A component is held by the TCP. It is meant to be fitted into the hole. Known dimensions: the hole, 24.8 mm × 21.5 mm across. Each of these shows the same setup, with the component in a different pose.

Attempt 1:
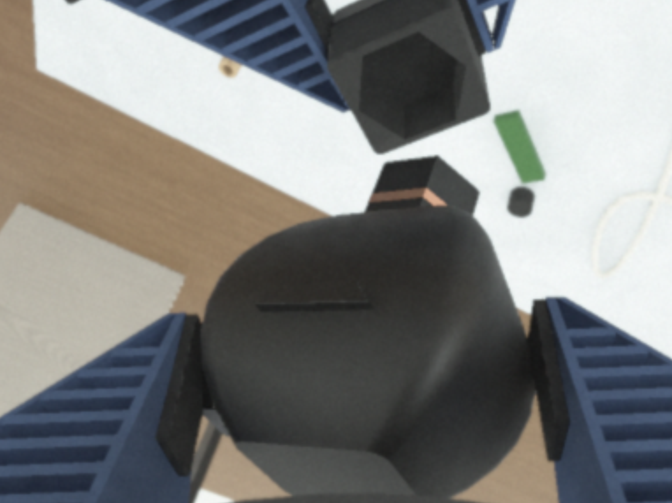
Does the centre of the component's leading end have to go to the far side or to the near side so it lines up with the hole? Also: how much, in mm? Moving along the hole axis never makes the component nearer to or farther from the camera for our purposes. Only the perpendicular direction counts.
7.0 mm to the near side
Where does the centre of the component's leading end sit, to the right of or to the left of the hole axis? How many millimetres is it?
2.3 mm right
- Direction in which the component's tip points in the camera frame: [0.25, -0.81, 0.53]

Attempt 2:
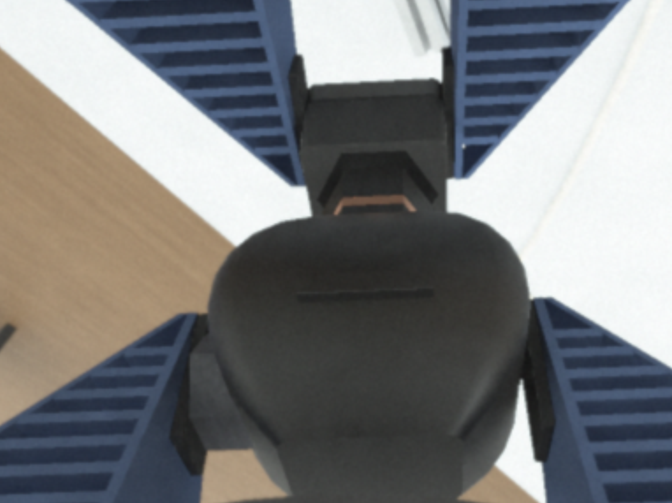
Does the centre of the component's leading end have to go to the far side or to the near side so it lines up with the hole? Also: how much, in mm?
0.0 mm
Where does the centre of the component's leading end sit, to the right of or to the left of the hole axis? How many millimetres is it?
0.0 mm
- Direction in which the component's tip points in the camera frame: [-0.02, -0.77, 0.64]

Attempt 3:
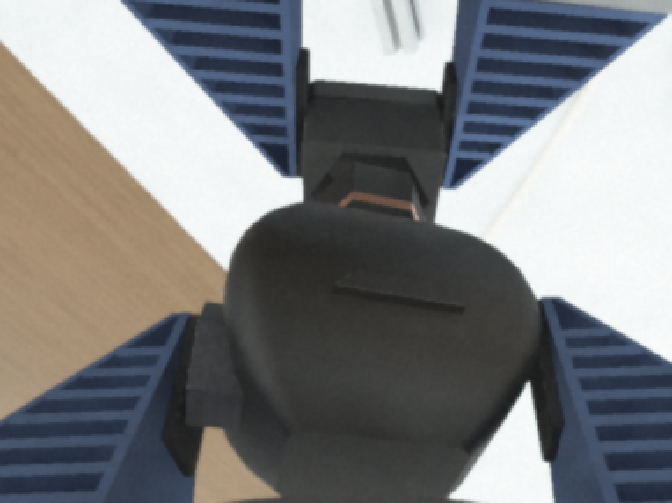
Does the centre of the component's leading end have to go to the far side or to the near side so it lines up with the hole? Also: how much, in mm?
2.9 mm to the far side
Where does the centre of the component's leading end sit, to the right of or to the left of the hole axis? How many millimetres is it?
0.2 mm right
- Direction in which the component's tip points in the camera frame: [-0.03, -0.78, 0.63]

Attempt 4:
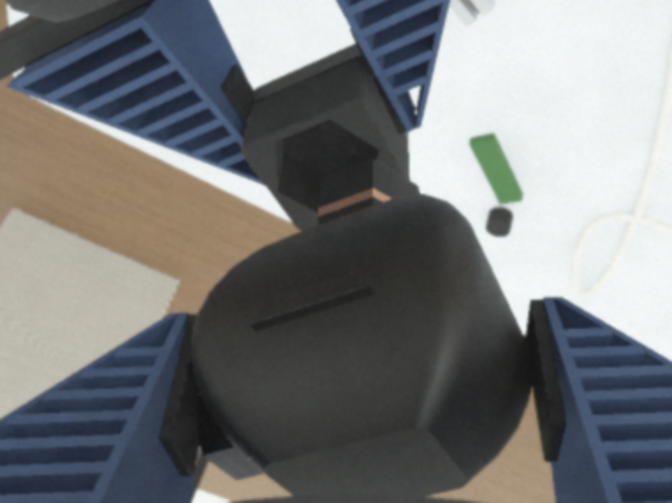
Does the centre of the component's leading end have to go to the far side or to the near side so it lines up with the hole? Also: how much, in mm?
2.0 mm to the far side
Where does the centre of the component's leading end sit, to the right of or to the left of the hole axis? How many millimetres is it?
8.6 mm right
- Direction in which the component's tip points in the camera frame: [-0.03, -0.79, 0.61]

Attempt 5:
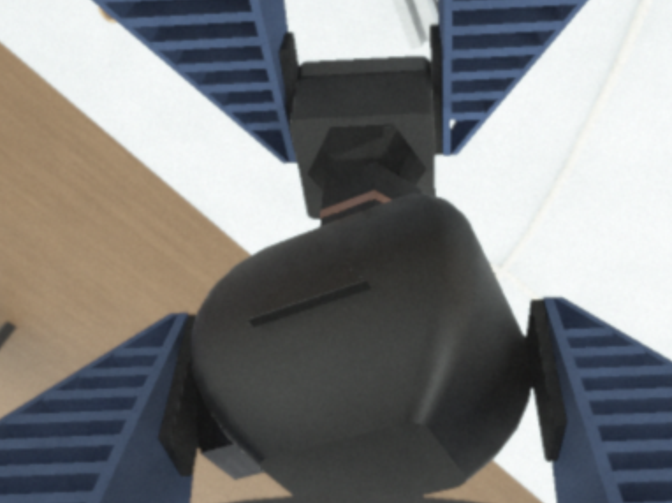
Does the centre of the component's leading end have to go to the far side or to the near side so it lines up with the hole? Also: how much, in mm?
1.6 mm to the near side
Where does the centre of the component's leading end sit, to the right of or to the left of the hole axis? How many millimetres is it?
1.0 mm right
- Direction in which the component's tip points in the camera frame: [-0.02, -0.77, 0.64]

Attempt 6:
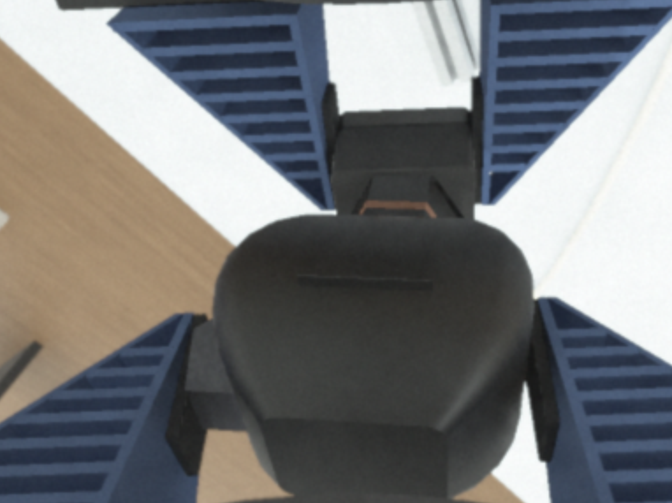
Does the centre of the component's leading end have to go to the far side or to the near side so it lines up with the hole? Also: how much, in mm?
2.6 mm to the far side
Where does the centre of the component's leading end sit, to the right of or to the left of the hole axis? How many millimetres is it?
0.2 mm left
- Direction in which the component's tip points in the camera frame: [0.11, -0.72, 0.69]

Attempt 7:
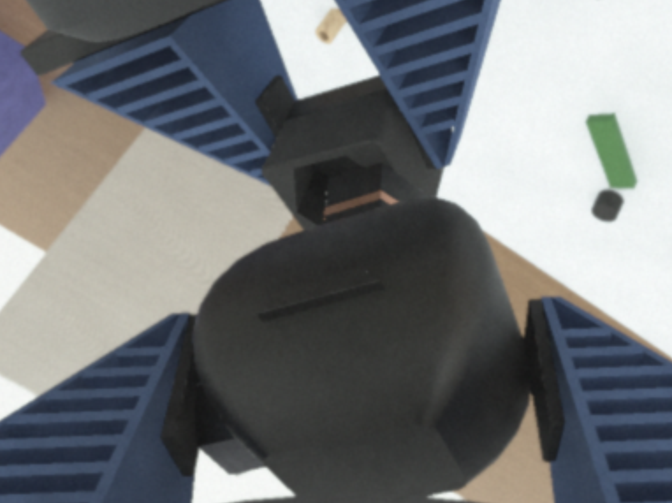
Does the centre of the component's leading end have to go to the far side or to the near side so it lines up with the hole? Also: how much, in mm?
4.8 mm to the far side
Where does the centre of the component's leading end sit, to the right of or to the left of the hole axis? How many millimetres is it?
5.5 mm right
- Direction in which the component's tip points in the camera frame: [-0.02, -0.77, 0.64]

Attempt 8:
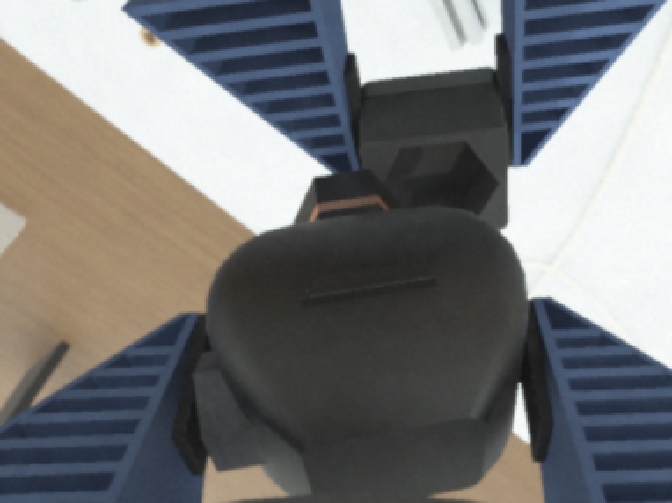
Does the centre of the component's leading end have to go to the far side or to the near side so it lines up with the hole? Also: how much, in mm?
2.5 mm to the near side
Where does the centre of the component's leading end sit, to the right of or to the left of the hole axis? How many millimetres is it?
18.3 mm left
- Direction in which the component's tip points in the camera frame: [-0.18, -0.74, 0.65]
